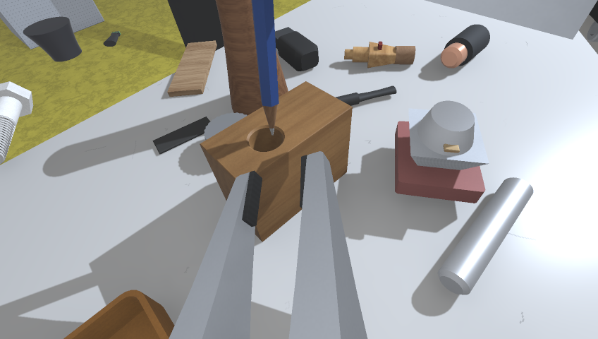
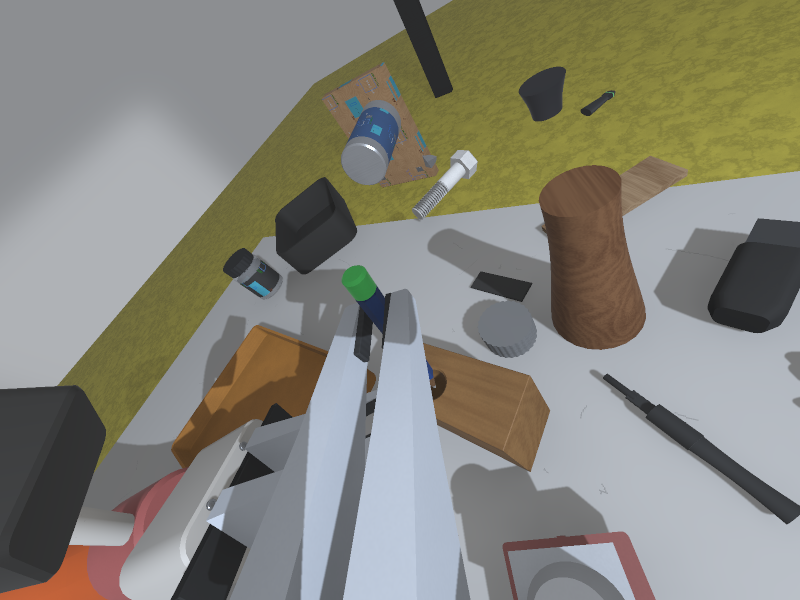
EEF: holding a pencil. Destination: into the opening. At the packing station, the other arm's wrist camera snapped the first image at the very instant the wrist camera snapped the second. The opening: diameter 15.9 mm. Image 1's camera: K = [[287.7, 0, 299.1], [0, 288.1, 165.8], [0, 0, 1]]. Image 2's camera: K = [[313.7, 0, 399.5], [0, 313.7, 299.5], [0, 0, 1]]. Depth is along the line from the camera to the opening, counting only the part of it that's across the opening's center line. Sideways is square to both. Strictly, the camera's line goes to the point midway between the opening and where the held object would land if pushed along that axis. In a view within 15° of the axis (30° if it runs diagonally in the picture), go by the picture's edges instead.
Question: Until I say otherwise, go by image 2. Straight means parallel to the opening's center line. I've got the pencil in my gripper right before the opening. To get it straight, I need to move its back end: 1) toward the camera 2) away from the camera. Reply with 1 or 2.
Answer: 2
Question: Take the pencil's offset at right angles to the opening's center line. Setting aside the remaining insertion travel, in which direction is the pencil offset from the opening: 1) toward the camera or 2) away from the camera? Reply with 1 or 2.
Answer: 1
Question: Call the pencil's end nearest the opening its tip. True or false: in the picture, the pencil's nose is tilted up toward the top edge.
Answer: False
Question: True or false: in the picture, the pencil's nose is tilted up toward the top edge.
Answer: False
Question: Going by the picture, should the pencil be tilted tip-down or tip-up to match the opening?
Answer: tip-up
